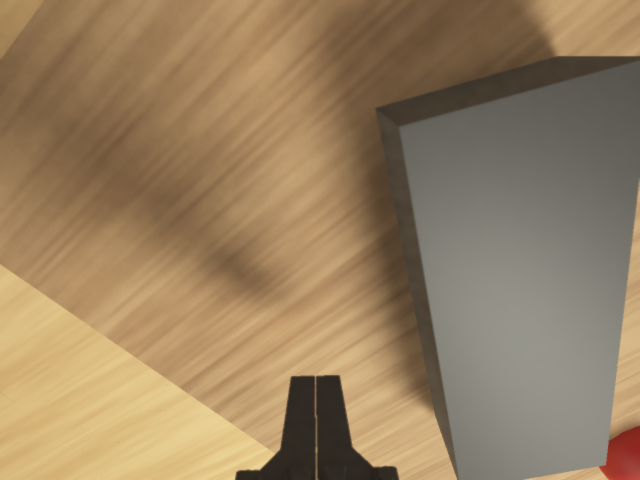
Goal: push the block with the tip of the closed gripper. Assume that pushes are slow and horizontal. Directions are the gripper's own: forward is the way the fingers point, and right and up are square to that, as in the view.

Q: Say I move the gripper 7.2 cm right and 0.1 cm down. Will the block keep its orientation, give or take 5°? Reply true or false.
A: false

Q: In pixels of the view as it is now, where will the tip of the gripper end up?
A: [496, 383]

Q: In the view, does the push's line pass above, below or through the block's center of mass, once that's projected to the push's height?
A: Below it
